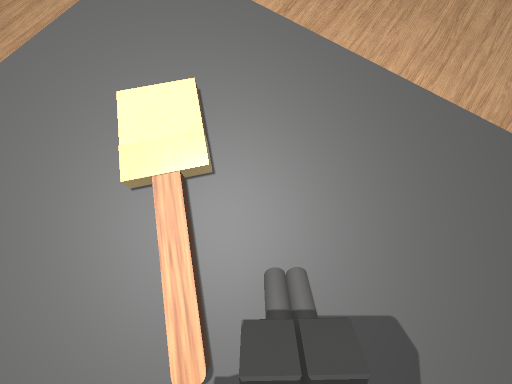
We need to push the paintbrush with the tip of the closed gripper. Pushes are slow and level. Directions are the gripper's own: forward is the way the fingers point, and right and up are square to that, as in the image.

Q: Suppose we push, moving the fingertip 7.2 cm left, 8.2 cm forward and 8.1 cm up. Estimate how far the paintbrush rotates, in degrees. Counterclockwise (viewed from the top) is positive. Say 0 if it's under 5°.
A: 24
